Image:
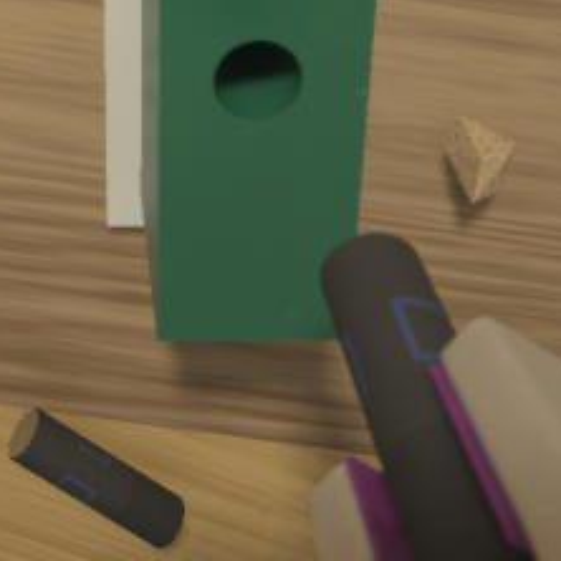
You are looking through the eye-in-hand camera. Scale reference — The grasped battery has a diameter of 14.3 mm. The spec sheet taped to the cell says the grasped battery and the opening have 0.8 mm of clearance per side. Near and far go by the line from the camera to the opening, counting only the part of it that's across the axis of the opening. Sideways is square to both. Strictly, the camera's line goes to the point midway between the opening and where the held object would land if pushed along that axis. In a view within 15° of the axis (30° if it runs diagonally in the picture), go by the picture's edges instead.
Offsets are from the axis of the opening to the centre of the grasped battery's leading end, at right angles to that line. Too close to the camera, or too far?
Too far.
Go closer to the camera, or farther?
Closer.
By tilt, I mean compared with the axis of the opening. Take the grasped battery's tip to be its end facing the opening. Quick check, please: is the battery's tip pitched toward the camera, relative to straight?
Yes
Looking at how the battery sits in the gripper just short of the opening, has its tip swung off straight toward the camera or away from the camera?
Its tip has swung 4° toward the camera.
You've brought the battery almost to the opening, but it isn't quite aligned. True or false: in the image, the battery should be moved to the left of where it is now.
True
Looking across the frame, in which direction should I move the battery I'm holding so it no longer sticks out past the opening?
To the left.
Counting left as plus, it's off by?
-5.0 mm
